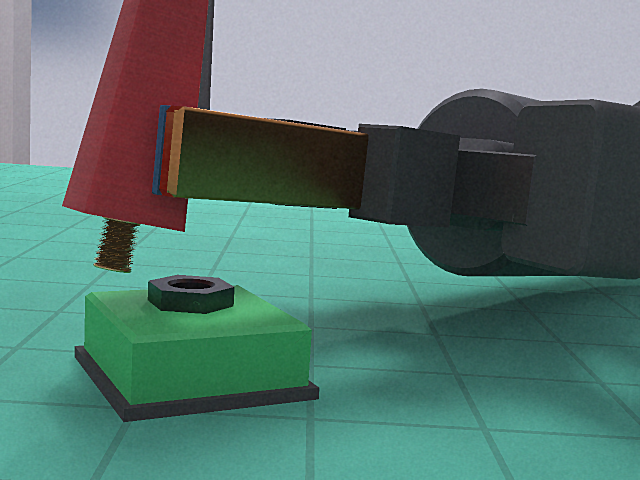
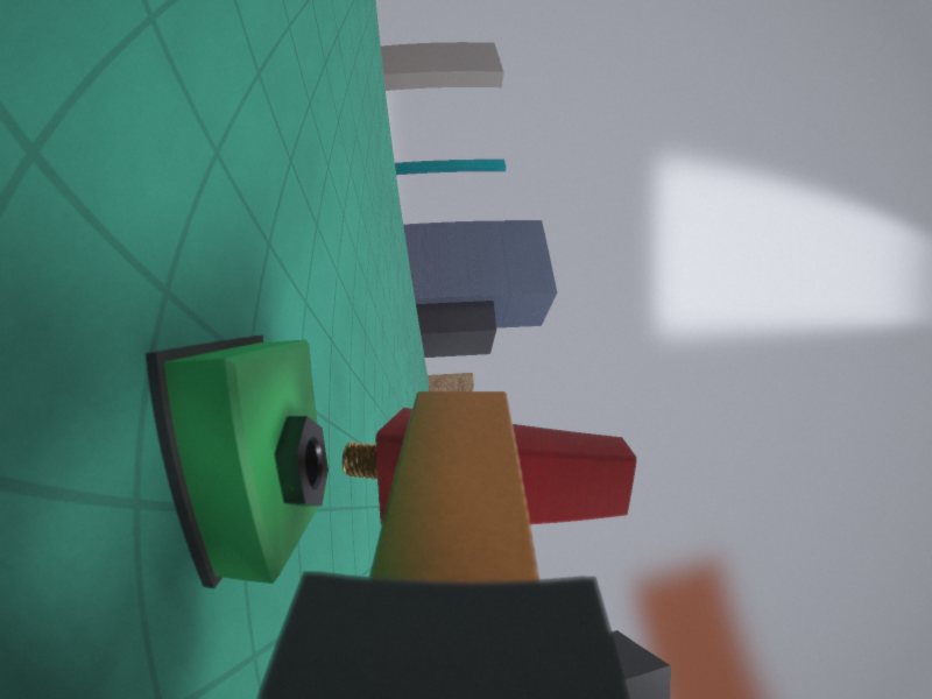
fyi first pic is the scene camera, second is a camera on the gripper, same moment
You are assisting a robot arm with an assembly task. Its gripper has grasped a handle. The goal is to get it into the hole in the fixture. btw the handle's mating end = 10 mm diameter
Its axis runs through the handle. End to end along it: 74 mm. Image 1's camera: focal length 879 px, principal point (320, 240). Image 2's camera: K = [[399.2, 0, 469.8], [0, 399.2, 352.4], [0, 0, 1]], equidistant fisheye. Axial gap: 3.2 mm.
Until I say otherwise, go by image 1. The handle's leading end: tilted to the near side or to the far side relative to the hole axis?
near side
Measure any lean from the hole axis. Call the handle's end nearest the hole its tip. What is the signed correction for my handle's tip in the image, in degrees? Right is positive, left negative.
9°
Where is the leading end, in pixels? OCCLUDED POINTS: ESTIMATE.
(112, 269)
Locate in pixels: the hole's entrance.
(191, 283)
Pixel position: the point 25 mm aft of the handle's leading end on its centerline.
(131, 172)
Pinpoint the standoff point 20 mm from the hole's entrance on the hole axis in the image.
(194, 207)
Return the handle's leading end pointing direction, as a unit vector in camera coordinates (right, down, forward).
[-0.20, 0.98, 0.01]
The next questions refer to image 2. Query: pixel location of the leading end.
(348, 458)
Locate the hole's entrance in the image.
(314, 463)
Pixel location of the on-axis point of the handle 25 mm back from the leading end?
(437, 467)
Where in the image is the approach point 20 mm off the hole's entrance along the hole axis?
(399, 461)
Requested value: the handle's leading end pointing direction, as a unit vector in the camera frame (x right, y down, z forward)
[-0.99, -0.04, 0.11]
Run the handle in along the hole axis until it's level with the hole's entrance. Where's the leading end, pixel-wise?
(337, 458)
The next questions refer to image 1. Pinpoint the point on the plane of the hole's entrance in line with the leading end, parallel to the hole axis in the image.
(111, 281)
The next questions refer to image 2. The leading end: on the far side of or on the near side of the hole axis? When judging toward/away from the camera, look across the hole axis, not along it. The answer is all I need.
far side
